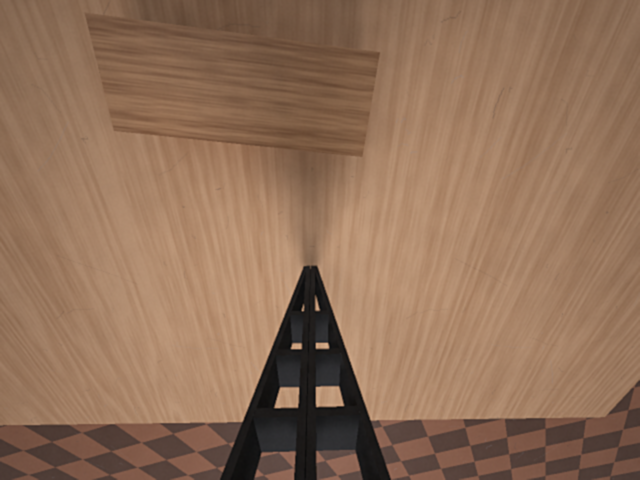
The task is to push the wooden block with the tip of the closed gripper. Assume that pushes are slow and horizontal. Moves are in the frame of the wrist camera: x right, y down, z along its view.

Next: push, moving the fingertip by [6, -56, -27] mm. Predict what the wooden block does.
It slides, and turns counterclockwise by about 25° (seen from above).

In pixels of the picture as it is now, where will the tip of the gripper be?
[328, 102]

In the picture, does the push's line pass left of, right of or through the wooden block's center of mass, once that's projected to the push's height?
Right of it
